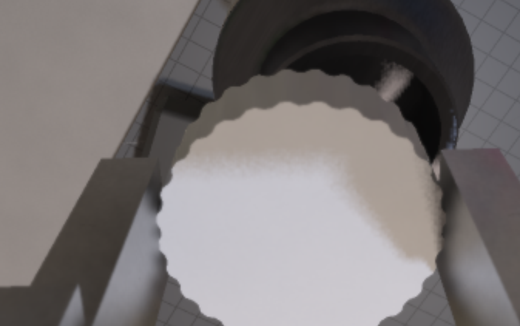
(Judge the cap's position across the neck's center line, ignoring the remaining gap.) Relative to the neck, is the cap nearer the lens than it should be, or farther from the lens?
Farther
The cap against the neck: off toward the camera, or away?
away
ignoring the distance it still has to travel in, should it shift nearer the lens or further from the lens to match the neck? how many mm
nearer the lens, 4.8 mm
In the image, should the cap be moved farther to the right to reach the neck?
Yes
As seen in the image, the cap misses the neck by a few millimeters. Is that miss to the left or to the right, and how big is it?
To the left, 12.0 mm
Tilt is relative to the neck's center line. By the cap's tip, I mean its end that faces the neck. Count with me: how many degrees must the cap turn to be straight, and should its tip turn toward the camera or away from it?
2 degrees, away from the camera.
